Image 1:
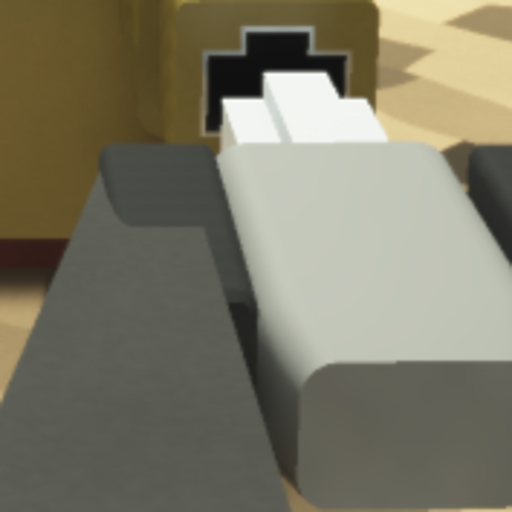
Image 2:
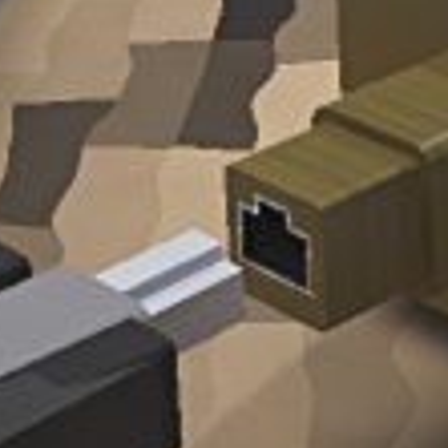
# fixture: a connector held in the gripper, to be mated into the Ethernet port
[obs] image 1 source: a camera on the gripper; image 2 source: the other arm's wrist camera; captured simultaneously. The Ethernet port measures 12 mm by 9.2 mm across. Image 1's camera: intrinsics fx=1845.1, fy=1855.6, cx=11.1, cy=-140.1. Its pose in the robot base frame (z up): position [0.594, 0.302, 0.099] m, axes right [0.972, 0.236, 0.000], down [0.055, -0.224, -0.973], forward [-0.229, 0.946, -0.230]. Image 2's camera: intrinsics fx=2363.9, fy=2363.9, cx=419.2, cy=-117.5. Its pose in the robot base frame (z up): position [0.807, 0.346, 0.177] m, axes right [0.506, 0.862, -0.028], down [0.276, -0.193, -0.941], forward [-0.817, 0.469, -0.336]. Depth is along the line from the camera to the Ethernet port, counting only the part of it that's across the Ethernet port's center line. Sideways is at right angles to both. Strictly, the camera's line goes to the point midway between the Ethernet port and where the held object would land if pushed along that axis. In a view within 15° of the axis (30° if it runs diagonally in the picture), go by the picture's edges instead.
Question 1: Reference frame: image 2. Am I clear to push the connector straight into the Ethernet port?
Yes. It's lined up and straight, so push it straight in.
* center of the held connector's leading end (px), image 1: (291, 135)
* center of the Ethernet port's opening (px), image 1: (275, 94)
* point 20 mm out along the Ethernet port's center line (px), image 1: (314, 187)
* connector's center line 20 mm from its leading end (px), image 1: (338, 244)
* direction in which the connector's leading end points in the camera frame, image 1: [-0.02, -0.24, 0.97]
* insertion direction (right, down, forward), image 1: [-0.01, -0.23, 0.97]
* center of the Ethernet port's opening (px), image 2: (274, 248)
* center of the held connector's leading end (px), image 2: (212, 277)
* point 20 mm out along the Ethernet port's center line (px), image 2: (141, 311)
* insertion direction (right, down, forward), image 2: [0.71, -0.25, 0.65]
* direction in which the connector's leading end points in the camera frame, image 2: [0.70, -0.27, 0.66]
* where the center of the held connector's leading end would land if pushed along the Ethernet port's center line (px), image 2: (274, 248)
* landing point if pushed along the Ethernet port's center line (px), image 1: (274, 94)
